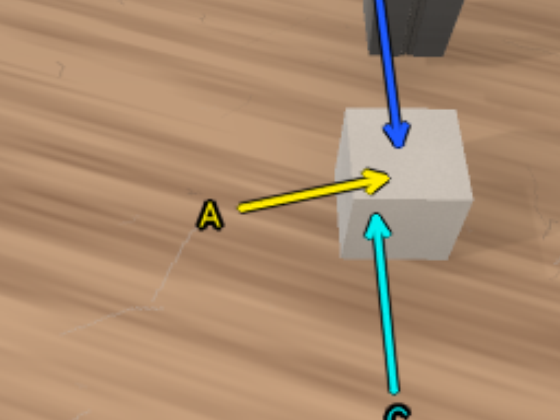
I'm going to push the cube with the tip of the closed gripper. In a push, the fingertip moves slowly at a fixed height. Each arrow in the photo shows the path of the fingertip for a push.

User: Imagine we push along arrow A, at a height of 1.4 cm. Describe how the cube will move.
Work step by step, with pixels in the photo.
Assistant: The push goes from (241, 208) to (384, 178).
In the photo, it goes mostly right.
The center of mass is at (397, 185). Projected to the push's height, it's at (399, 179).
The push's line passes through the center of mass.
Pushing right, through the center of mass, slides it with almost no turn.
Answer: It slides along with almost no turn.
